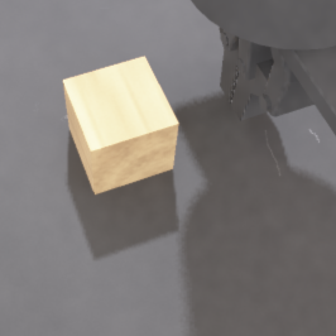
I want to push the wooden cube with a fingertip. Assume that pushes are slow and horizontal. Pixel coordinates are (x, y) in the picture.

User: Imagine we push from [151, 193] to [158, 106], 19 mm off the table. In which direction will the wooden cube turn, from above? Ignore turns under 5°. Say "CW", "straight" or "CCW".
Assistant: CCW

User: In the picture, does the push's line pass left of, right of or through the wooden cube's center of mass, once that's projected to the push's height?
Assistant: Right of it

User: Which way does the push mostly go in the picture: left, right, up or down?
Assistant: up
